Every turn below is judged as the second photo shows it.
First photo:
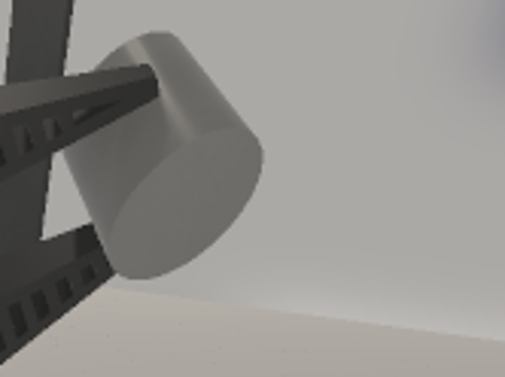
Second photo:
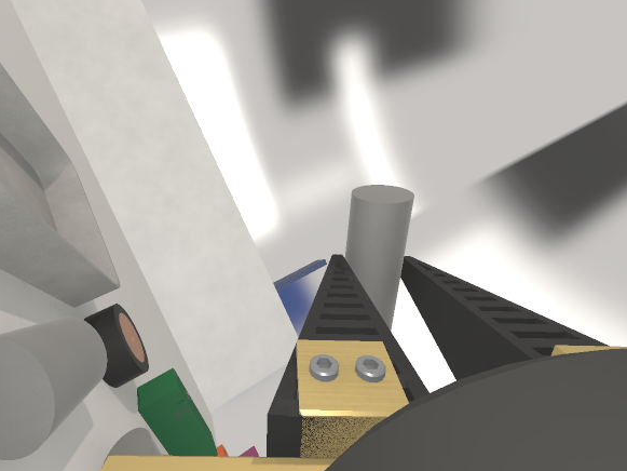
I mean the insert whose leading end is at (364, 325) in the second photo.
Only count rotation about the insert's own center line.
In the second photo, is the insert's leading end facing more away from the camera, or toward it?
Away

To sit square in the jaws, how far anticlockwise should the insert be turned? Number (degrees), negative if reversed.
+23
